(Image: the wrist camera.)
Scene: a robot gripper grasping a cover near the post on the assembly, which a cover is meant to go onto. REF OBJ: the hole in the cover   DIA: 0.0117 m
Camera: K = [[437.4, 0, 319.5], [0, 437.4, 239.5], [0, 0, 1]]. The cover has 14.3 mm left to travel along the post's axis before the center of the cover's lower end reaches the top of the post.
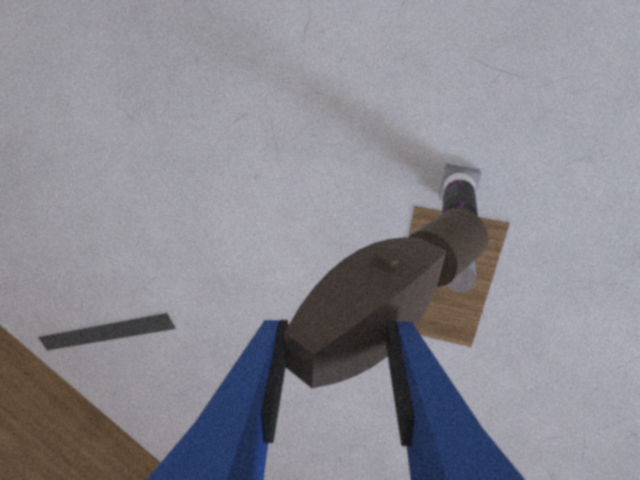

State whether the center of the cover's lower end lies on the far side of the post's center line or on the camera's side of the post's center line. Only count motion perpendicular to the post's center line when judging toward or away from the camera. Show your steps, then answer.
Leading end at (461, 234), post at (460, 278)
Gap along the axis ≈ 14.3 mm
Pushed straight on, it lands at (461, 216)
Its miss has a component of 62.5 px towards the camera
Scale that way ≈ 2.56 px/mm
Offset = 62.5 / 2.56 = 24.4 mm
Final answer: Camera's side

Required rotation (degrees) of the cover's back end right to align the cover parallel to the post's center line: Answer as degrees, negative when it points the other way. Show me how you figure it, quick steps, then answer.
Leading end at (461, 234)
50 mm back along its center line: (363, 309)
If it were straight, that would be at (464, 332)
The difference has a component of 101.7 px left
At about 4.52 px/mm, that's 101.7 / 4.52 = 22.5 mm
Its back end leans asin(22.5 / 50) = 27° that way, so its leading end points right
Final answer: 27

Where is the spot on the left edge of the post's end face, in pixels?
(444, 278)

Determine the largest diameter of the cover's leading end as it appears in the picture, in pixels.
56

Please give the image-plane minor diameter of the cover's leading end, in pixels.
46

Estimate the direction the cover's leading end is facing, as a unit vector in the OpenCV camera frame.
[0.67, -0.37, 0.64]

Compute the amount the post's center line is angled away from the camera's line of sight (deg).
30

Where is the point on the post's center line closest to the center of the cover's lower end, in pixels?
(460, 300)

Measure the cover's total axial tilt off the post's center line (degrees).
27
